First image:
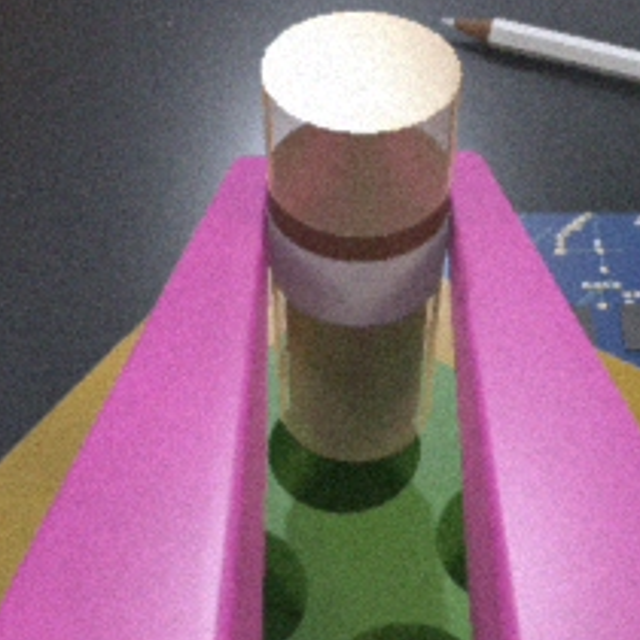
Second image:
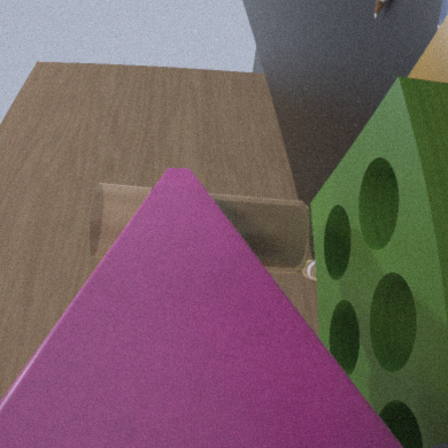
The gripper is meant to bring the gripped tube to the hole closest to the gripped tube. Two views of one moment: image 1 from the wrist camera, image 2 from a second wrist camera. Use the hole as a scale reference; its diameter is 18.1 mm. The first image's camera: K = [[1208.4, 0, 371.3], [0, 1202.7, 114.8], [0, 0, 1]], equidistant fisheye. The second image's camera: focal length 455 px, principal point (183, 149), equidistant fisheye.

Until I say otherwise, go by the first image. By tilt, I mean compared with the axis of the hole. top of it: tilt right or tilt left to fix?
left
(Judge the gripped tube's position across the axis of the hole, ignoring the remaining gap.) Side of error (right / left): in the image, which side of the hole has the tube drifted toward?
Right
